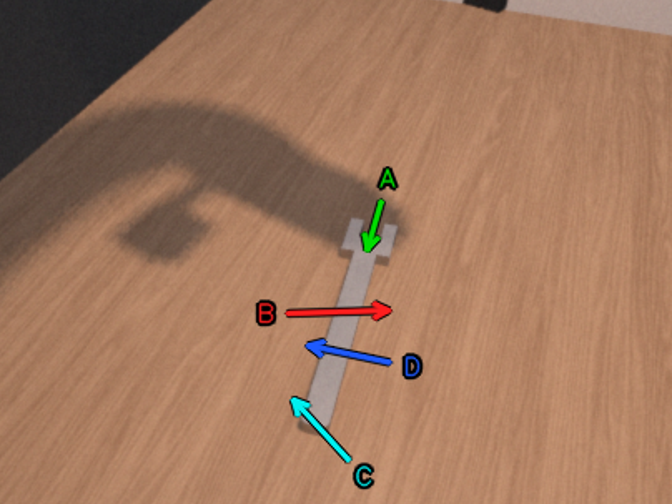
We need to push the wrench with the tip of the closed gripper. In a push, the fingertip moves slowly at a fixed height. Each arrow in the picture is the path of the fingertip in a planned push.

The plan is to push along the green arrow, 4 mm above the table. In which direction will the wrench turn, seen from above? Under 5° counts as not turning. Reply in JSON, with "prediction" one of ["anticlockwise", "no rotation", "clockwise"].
{"prediction": "no rotation"}
